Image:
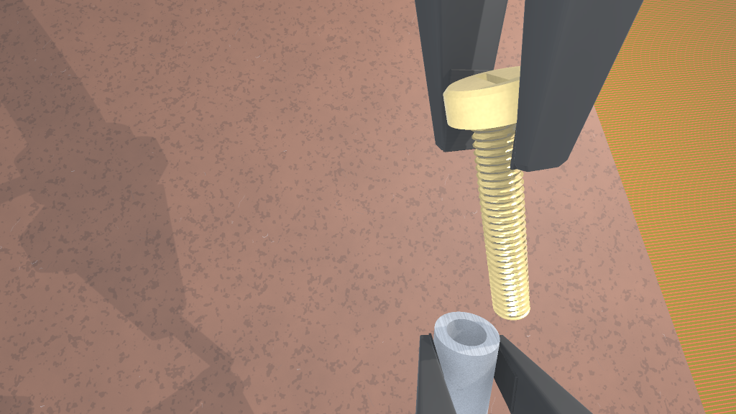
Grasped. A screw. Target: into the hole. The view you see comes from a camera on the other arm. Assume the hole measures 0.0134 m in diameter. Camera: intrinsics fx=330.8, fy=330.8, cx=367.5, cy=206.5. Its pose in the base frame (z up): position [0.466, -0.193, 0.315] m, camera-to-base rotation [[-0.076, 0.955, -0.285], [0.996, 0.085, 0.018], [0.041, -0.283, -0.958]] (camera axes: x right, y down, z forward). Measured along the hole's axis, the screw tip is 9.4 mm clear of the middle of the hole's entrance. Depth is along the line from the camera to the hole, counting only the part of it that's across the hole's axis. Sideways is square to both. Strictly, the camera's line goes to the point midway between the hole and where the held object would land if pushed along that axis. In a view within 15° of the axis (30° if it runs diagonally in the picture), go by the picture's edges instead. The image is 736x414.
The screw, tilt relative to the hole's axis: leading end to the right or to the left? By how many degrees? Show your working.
Leading end at [511, 307]
50 mm back along its center line: [499, 174]
If it were straight, that would be at [537, 161]
The difference has a component of 36.2 px to the left
At about 3.92 px/mm, that's 36.2 / 3.92 = 9.2 mm
Its tail end leans asin(9.2 / 50) = 11° that way, so its leading end points to the right
Answer: 11 deg right
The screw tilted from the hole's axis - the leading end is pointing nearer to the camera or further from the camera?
further
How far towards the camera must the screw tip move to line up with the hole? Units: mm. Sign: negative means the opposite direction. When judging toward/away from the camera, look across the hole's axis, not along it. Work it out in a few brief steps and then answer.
Leading end at [511, 307], hole at [466, 331]
Gap along the axis ≈ 9.4 mm
Pushed straight in, it lands at [507, 330]
Its miss has a component of 12.1 px further from the camera
Scale that way ≈ 1.86 px/mm
Offset = 12.1 / 1.86 = 6.5 mm
Answer: 6.5
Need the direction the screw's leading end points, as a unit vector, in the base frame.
[0.67, 0.34, -0.66]
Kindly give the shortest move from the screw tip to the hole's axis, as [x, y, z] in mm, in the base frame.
[1.5, -14.3, 0.0]
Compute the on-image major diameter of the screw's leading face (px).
37
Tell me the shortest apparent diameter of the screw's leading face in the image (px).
25
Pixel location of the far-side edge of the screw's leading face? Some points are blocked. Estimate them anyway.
[511, 295]
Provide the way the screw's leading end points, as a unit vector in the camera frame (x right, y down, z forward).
[0.26, 0.86, 0.44]
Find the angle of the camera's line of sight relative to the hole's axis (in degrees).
51
